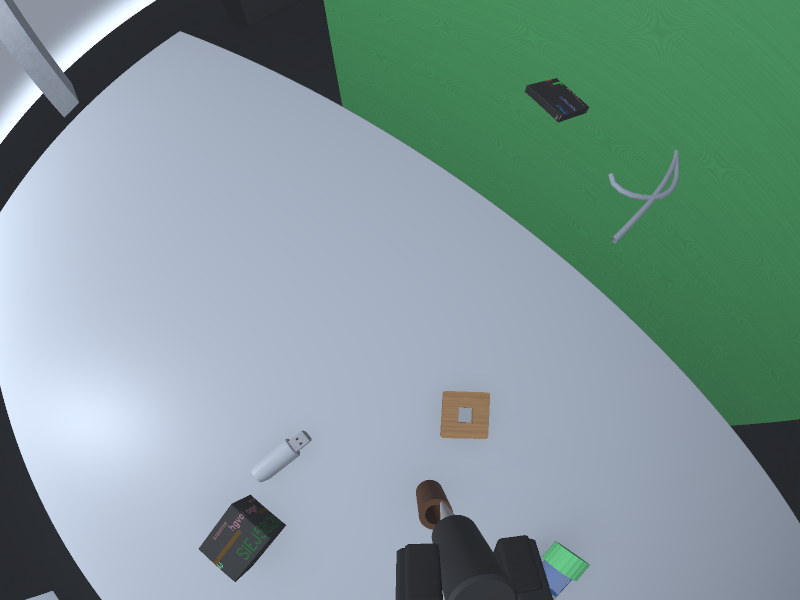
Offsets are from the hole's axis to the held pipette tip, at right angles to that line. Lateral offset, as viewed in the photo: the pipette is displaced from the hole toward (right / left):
Right
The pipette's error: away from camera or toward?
Toward the camera.
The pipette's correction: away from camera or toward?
Away from the camera.
